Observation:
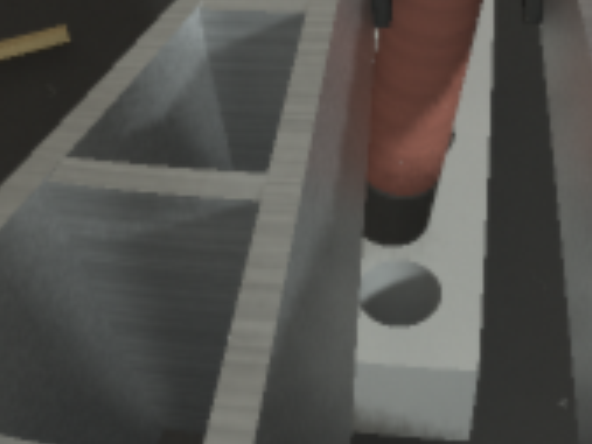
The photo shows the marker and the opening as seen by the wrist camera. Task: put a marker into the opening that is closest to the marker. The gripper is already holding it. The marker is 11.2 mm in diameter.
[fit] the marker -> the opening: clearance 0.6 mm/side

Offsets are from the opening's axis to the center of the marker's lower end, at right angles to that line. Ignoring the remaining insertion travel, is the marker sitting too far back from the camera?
Yes.
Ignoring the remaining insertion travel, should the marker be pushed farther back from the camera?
No.
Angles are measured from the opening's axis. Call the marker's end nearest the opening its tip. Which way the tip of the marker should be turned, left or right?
It should be turned to the right.
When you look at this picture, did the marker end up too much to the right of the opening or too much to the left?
left
